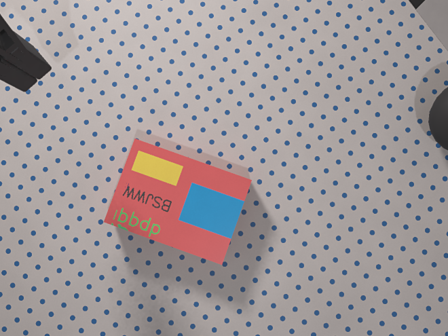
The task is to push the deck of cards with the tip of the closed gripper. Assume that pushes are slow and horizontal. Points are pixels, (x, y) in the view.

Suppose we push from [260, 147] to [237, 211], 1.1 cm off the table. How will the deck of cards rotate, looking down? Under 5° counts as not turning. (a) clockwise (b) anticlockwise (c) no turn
a
